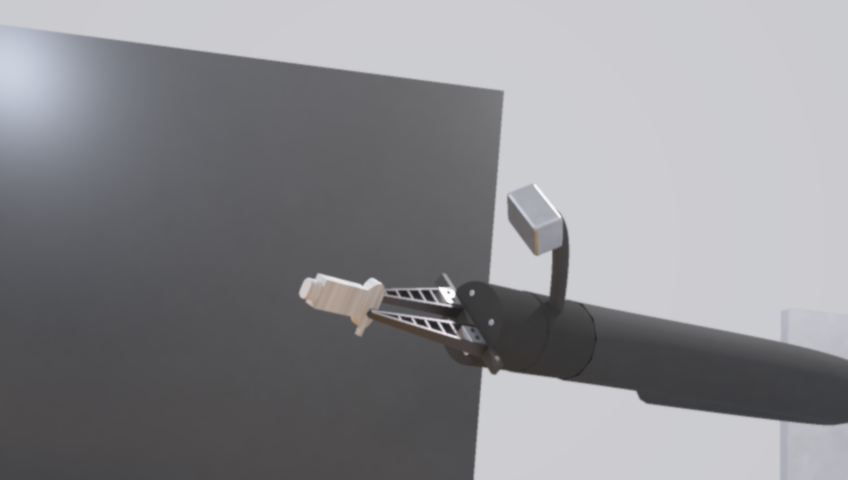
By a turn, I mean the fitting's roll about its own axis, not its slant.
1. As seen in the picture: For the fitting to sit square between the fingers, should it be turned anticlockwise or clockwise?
clockwise
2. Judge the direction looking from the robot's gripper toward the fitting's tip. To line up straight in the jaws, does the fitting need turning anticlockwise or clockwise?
anticlockwise
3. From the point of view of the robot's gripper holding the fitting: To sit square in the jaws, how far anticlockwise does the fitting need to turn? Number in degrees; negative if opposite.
22
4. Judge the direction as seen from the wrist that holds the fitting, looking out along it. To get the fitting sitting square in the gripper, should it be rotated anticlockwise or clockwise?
anticlockwise
